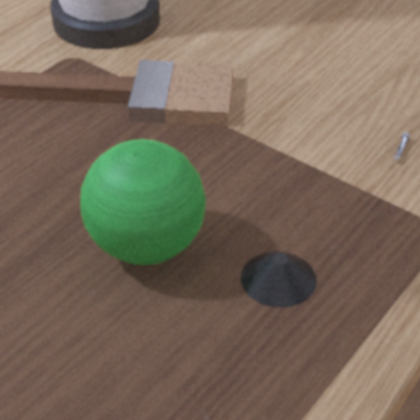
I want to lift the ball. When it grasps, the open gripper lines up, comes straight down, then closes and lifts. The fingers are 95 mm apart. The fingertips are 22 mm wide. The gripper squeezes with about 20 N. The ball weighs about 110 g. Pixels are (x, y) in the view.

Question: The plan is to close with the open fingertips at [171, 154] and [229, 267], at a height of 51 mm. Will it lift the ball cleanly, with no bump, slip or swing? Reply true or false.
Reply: false
